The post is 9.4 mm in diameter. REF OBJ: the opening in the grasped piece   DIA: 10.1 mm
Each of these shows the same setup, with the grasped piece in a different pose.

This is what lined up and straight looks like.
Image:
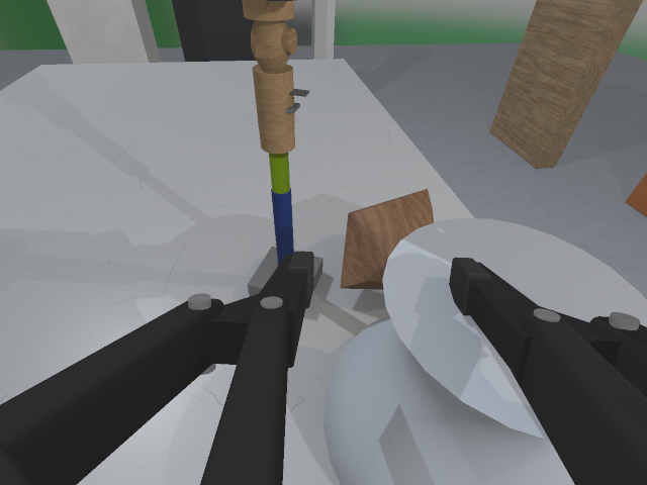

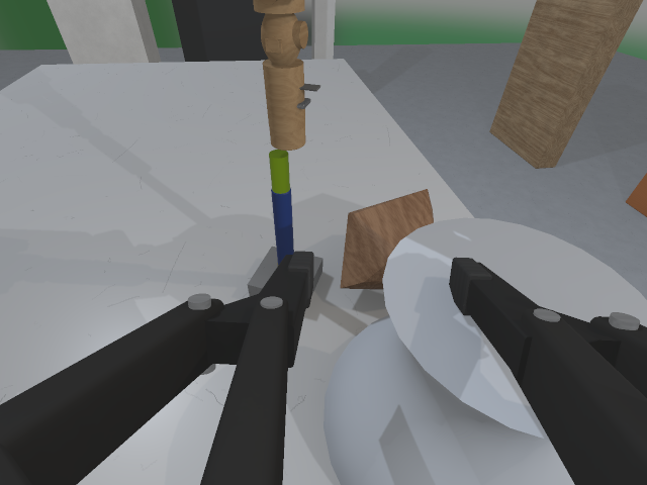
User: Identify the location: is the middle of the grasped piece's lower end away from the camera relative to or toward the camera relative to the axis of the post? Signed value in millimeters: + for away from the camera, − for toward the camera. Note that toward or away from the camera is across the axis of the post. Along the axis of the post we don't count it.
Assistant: -1.7
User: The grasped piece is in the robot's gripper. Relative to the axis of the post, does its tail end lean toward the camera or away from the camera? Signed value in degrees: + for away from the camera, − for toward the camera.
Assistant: -0.2
